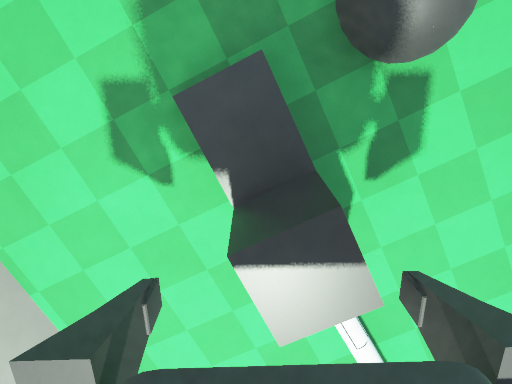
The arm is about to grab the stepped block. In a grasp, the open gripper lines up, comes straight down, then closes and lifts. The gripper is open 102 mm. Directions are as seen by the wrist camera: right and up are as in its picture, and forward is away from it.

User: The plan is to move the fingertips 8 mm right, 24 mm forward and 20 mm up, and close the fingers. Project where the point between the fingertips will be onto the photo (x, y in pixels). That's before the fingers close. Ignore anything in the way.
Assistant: [294, 233]

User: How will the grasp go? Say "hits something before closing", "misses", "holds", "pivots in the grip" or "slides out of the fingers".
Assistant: holds

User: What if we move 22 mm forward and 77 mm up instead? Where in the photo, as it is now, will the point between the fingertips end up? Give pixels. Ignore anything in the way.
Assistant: [277, 118]

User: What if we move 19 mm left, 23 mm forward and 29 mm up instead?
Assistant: [238, 216]

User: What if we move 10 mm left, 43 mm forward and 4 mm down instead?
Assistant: [256, 273]
